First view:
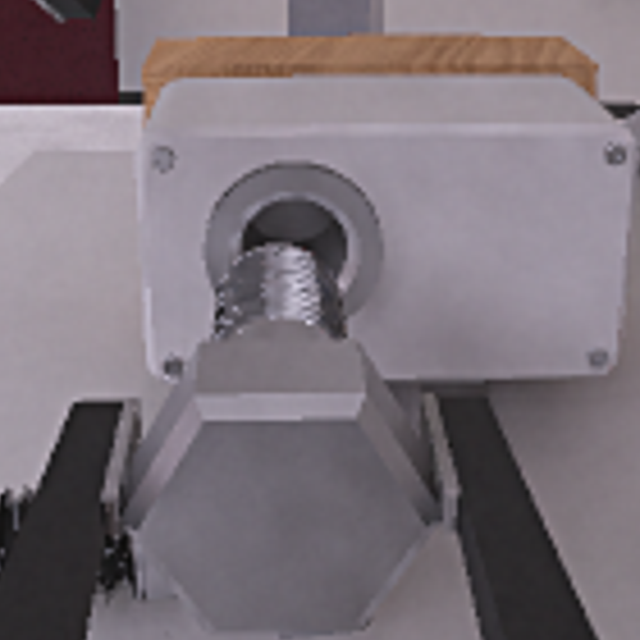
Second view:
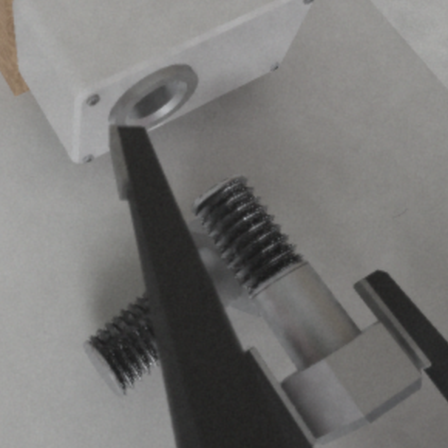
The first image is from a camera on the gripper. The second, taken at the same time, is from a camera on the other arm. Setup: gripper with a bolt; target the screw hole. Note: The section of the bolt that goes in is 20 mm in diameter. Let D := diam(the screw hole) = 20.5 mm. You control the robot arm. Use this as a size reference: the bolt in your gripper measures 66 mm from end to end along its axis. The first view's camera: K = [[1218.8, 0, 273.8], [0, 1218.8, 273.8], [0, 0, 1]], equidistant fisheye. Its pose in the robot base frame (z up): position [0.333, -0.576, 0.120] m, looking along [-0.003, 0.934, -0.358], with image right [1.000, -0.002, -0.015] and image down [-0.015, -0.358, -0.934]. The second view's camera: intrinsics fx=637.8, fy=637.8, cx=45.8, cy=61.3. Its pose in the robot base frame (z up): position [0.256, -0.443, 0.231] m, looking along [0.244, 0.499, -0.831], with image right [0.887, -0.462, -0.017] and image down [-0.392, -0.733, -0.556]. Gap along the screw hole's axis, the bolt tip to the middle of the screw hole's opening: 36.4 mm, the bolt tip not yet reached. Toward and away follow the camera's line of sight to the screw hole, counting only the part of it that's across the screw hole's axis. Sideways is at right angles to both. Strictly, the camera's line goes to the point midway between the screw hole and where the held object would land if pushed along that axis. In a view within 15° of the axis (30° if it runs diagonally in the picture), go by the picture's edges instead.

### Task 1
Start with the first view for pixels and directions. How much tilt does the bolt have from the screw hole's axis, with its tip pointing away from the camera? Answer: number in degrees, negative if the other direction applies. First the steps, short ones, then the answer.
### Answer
If it were straight, the bolt would be seen about 22° from end-on
It's seen about 22° from end-on
Its rear end leans 22 - 22 = 0°
Answer: 0

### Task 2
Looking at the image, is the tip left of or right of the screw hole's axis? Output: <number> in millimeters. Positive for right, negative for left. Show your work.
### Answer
Tip at x=278, y=300, screw hole at x=293, y=253
Gap along the axis ≈ 36.4 mm
Pushed straight in, it lands at x=277, y=226
Its miss has a component of 15.5 px left
Scale that way ≈ 5.39 px/mm
Offset = 15.5 / 5.39 = 2.9 mm
Answer: -2.9

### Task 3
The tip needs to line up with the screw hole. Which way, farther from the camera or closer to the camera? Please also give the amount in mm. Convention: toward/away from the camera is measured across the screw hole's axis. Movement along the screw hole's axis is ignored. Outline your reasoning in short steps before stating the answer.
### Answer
The first view: tip at x=278, y=300, screw hole at x=293, y=253
The second view: tip at x=216, y=192, screw hole at x=156, y=105
Let g be the gap along the axis, d the offset away from the first view's camera, and s the offset to the right in the first view
s ≈ -2.9 mm
In the first view it looks 7.2 mm out along the axis: 0.34 g + 0.94 d + 0.02 s = 7.2
In the second view it looks 31.6 mm out along the axis: 0.93 g + 0.34 d + 0.14 s = 31.6
Solving: g = 36.4 mm, d = -5.4 mm
Answer: Farther, 5.4 mm
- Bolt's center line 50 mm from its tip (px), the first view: x=280, y=458
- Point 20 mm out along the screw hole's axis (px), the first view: x=295, y=293
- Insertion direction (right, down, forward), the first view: [0.00, -0.36, 0.93]
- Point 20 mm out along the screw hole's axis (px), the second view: x=190, y=152
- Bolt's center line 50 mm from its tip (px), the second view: x=329, y=351
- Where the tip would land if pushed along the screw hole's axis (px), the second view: x=151, y=100
